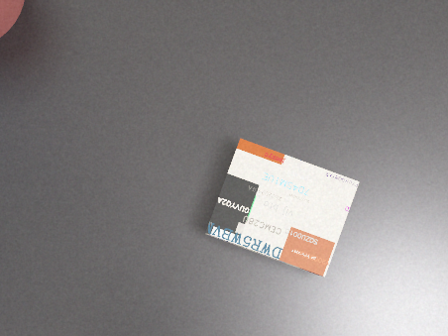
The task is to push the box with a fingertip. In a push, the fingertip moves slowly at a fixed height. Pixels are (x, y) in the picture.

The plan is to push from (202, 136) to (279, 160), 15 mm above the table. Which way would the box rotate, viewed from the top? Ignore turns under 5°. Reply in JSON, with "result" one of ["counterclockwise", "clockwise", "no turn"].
{"result": "clockwise"}

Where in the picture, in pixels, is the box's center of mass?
(280, 208)

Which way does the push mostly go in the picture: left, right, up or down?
right
